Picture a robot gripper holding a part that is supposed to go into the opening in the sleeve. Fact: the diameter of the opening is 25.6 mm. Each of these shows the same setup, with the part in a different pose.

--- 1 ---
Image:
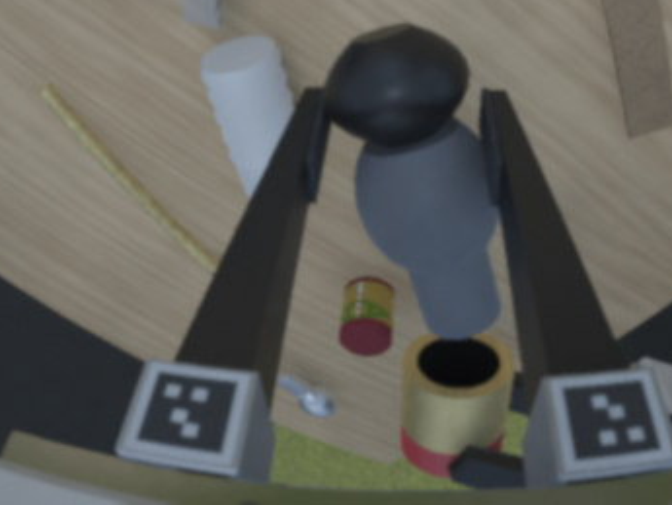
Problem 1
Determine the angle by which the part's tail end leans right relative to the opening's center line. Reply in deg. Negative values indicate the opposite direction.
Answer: -16
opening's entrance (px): (458, 361)
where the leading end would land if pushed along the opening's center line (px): (459, 365)

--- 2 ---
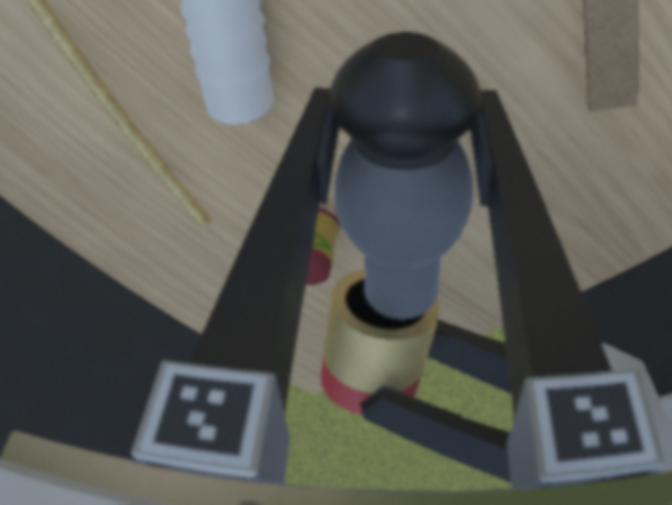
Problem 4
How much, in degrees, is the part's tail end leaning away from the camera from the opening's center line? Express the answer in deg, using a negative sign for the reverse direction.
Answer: -9
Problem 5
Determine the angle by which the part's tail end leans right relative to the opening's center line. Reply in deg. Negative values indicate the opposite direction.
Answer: -7
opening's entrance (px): (385, 302)
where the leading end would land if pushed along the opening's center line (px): (399, 302)

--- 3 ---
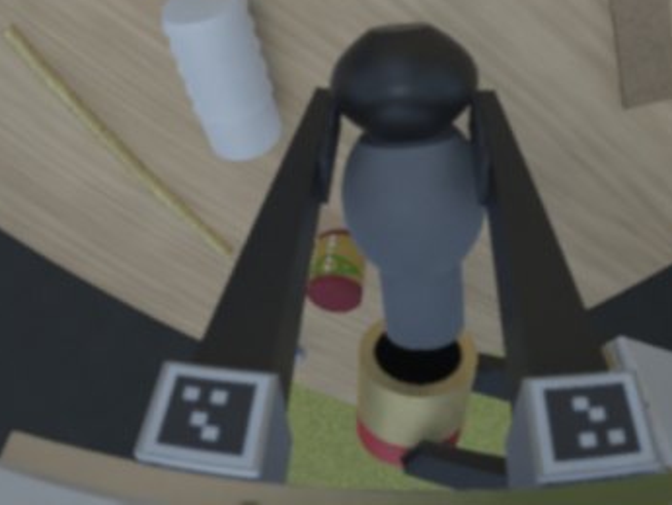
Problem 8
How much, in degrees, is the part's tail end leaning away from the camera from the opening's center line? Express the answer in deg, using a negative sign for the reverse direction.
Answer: +11
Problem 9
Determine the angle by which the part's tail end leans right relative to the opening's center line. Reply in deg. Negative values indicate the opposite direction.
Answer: -10
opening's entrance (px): (418, 352)
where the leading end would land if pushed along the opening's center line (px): (422, 346)

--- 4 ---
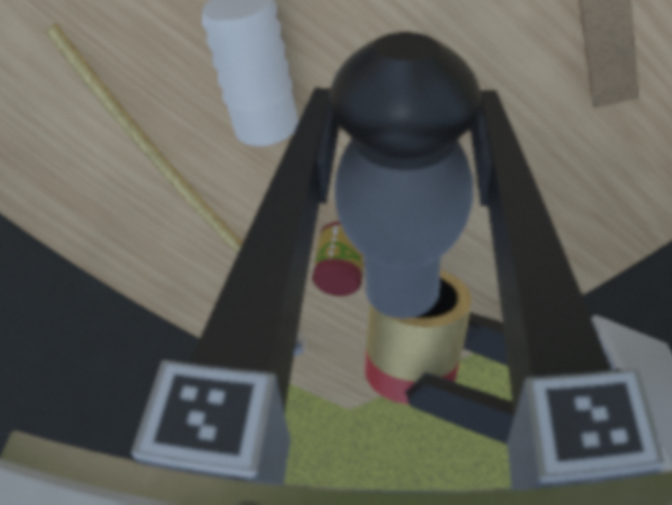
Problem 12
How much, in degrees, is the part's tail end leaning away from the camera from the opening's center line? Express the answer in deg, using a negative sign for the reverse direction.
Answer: -11
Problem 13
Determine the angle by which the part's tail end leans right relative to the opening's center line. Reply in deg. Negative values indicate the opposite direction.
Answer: -3
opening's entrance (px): (421, 294)
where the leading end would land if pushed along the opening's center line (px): (399, 318)
